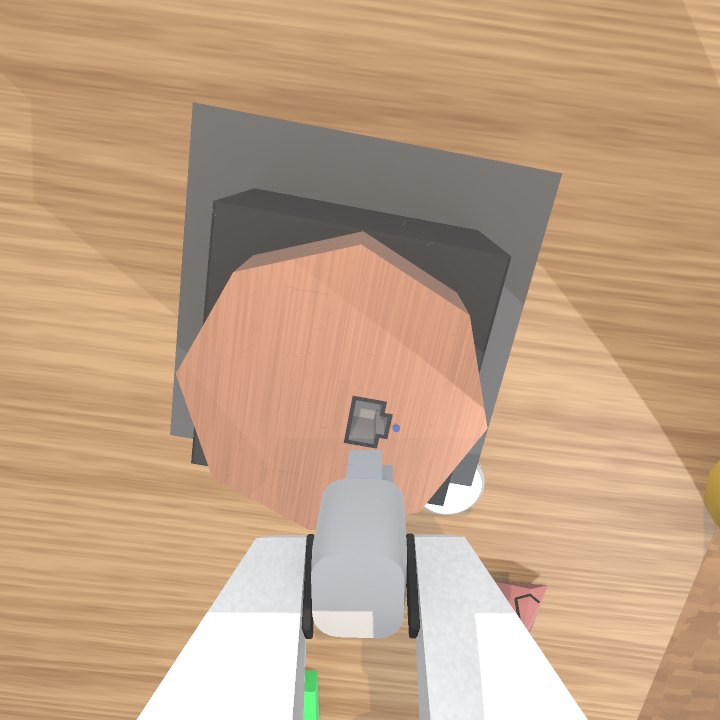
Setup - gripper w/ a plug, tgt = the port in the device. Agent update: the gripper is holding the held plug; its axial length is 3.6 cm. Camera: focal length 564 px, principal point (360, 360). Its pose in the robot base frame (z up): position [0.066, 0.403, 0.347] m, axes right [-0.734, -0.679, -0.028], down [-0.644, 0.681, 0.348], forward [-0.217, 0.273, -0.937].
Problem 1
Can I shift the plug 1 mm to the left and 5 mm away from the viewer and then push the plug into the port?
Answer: No. Tilt the plug's rear end 3° away from the viewer, pivoting on its tip. Turn it 10° clockwise, as seen from its rear end. Then make that move, and guide it straight in.
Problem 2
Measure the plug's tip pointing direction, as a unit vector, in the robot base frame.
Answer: [-0.05, 0.03, -1.00]
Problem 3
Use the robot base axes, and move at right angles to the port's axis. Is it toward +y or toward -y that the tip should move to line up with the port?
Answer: +y
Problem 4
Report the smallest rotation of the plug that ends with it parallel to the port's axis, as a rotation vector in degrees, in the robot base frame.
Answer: [-2, -3, 0]
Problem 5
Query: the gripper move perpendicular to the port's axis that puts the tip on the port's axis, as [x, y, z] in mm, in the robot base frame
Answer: [-2.8, 4.3, 0.0]
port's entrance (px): (365, 422)
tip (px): (365, 475)
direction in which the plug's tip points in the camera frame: [0.04, -0.30, 0.95]
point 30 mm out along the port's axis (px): (362, 485)
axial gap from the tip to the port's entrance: 34 mm
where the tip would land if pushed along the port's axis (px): (368, 405)
